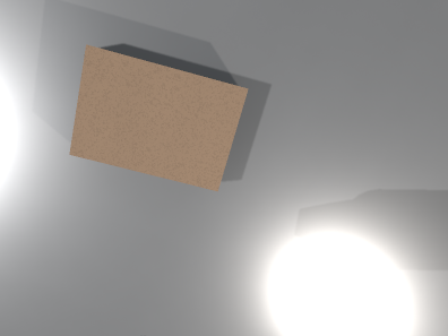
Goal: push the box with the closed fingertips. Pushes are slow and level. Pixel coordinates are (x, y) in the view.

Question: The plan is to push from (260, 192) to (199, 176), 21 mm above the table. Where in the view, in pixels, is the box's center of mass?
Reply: (156, 121)

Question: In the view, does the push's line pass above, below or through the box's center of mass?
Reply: Below it

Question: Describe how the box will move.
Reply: It slides, and turns clockwise by about 10° (seen from above).
